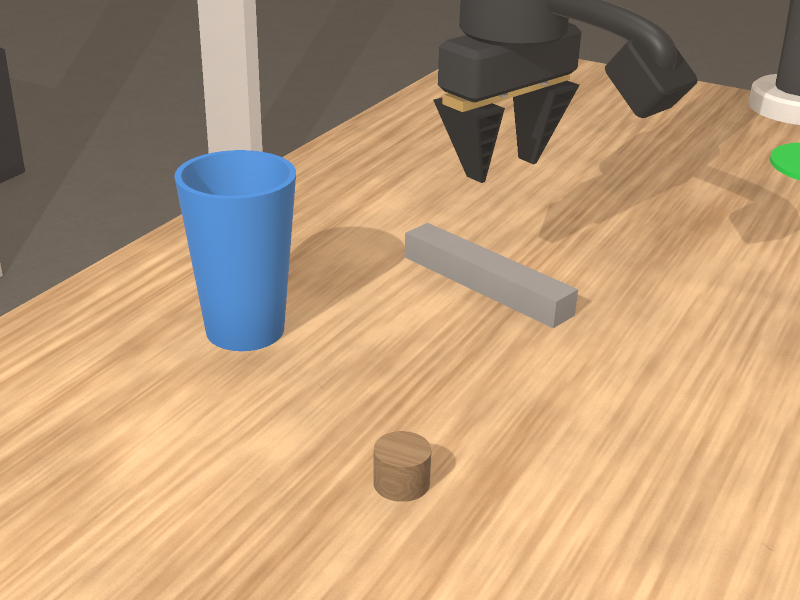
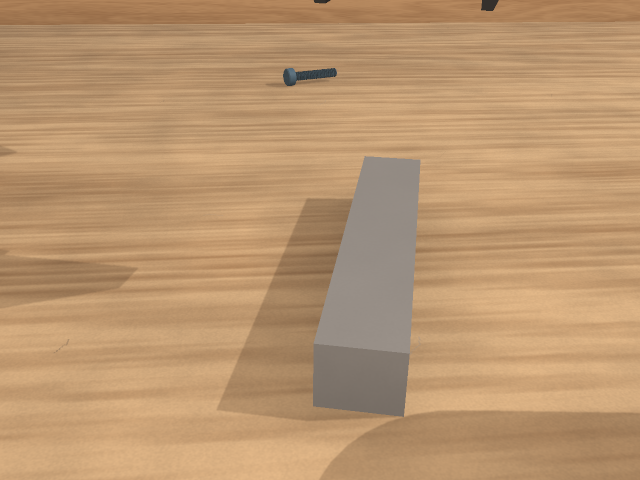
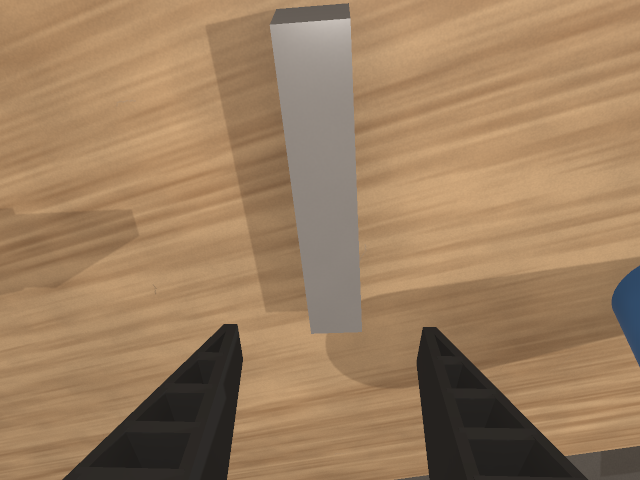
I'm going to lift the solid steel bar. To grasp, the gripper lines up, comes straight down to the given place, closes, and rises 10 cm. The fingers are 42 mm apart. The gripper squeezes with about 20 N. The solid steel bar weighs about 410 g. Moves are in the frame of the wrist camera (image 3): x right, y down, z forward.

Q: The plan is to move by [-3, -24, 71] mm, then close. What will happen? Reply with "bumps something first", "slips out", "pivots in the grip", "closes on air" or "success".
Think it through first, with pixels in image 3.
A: Open fingertips: [264, 239] and [373, 240]
Their height above the table: 13 mm
Way in: clear.
The fingers overlap it by 5 mm from their tips.
Width at the pads: 22 mm
Once gripped, the pads press on it head-on.
Weight: about 410 g
Center of mass: [326, 198], 16 mm horizontally from the middle of where it's gripped
The pads can hold that.
Answer: success
